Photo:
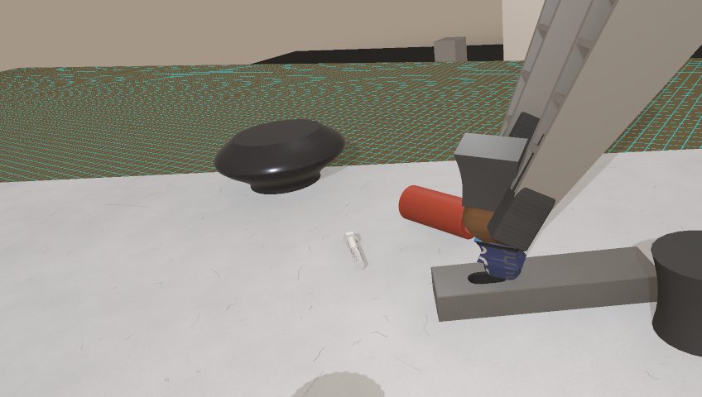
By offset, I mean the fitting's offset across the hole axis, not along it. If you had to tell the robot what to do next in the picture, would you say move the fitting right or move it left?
I'd say move it left.
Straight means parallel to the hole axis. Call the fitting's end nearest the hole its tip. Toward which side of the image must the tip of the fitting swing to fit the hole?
Left
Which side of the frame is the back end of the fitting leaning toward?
Left
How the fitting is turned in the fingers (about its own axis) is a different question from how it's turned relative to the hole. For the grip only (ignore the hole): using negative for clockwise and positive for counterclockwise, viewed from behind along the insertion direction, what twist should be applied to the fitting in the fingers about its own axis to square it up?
30°
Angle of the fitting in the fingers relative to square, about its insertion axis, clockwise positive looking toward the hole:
+30°
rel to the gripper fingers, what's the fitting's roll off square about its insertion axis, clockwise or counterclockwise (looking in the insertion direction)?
clockwise
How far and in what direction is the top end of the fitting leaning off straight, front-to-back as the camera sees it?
20° toward the camera
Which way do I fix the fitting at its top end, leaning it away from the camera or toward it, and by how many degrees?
Away from the camera, 20°
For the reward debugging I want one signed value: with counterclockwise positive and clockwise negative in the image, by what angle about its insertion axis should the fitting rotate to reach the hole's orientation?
29°
